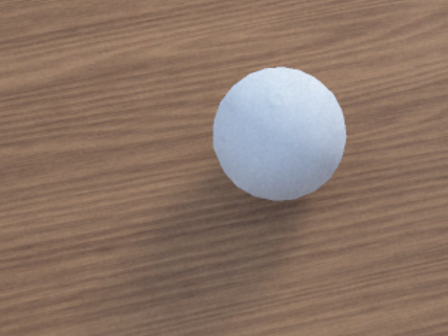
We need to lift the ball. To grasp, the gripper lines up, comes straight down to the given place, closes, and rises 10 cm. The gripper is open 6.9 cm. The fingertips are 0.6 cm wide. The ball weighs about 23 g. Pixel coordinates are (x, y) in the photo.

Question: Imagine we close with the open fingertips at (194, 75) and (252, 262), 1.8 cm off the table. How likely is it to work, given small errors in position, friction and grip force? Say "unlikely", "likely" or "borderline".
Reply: unlikely
